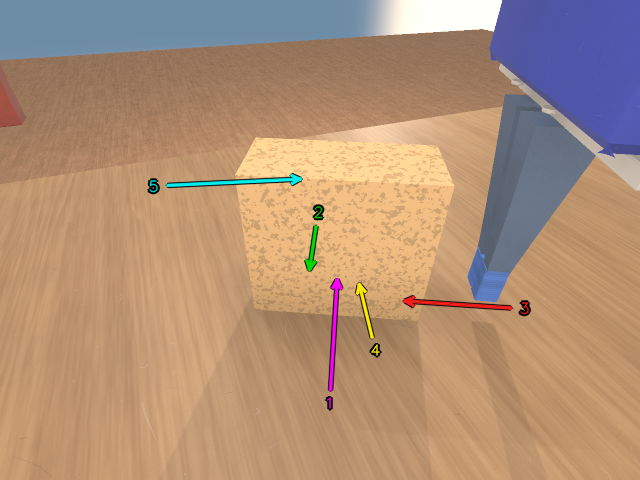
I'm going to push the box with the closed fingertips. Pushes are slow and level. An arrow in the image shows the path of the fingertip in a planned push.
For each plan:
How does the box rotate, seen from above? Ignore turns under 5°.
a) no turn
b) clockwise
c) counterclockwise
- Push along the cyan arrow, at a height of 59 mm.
b
